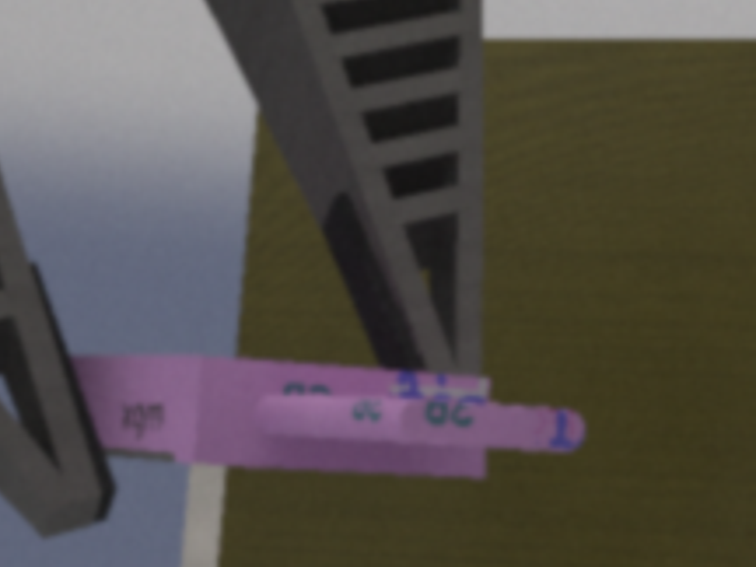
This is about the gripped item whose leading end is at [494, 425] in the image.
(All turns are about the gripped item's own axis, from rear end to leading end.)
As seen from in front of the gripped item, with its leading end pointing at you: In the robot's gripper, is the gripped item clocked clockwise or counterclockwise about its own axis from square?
clockwise

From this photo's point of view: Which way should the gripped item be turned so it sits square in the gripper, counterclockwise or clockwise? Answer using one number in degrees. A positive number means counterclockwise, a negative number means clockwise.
18

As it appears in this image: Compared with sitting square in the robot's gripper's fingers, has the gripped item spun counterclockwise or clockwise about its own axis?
clockwise

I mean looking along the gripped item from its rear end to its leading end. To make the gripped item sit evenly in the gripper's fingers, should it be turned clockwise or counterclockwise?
clockwise
